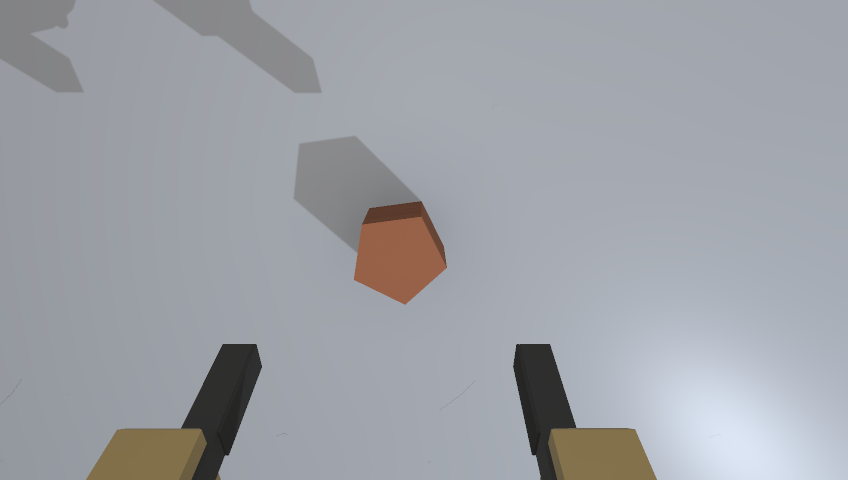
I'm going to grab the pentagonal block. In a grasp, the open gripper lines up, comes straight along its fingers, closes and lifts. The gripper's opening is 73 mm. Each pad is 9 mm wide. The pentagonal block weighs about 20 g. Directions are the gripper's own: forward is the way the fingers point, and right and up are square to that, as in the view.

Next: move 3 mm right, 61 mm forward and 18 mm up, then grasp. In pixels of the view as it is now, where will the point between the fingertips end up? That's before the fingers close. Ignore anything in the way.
[403, 201]

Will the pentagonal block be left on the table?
Yes

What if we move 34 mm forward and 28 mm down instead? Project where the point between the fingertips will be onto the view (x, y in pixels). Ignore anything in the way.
[395, 341]

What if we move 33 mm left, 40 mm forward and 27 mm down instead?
[311, 329]

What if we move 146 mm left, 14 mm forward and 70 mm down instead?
[21, 458]
